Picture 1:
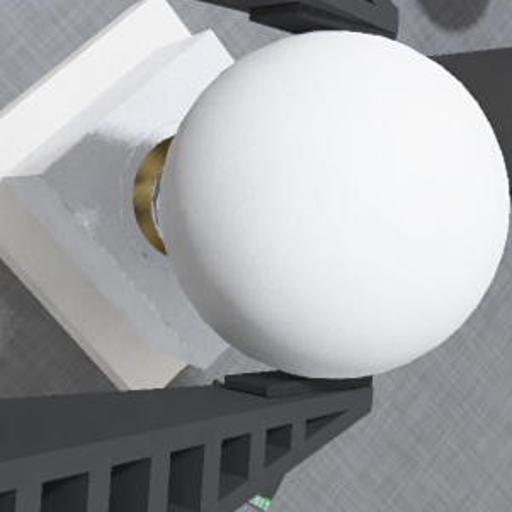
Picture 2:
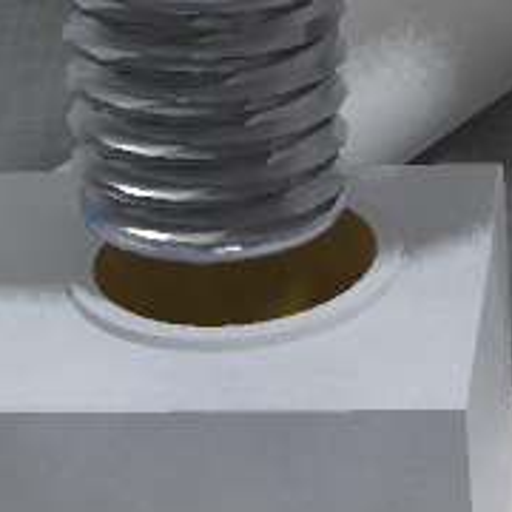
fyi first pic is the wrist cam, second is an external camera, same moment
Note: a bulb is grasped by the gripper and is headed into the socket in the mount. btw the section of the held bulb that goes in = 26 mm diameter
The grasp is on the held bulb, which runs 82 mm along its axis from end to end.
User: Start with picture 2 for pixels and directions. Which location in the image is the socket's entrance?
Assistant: [234, 255]

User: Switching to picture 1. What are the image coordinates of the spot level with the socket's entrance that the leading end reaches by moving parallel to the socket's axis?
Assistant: [201, 203]

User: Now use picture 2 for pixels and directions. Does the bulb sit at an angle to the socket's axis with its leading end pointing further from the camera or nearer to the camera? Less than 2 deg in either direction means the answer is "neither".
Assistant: Nearer

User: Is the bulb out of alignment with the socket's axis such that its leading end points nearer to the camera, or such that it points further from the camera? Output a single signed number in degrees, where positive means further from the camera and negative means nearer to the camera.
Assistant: -3

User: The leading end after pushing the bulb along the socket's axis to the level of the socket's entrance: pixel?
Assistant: [217, 256]

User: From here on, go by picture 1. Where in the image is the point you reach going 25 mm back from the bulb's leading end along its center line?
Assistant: [255, 204]

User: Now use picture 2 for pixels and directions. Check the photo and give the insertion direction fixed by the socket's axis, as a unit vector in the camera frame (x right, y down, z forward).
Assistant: [0.08, 0.81, 0.59]

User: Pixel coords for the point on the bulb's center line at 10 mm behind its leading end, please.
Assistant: [207, 107]

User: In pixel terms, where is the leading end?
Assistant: [212, 208]

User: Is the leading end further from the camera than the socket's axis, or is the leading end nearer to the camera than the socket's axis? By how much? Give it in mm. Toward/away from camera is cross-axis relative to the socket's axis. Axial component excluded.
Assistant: 0 mm

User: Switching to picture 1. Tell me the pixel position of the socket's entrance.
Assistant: [196, 197]

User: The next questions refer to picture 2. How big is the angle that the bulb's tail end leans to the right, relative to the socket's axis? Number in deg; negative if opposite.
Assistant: 4

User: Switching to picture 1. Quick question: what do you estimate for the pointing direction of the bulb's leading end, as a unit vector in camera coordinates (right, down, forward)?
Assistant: [-0.38, -0.03, 0.92]

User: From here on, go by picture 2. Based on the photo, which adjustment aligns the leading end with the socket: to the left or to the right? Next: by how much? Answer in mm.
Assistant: 2 mm right

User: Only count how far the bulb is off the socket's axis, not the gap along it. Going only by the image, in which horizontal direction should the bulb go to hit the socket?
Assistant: Rightward

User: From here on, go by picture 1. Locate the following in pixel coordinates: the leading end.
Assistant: [210, 203]

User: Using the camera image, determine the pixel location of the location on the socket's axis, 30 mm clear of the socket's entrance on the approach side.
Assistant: [260, 198]

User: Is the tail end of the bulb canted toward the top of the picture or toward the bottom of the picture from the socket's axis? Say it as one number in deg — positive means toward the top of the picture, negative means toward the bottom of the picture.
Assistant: 0

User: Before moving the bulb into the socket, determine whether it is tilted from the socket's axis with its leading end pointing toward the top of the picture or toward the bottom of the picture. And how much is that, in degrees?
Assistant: 0 deg
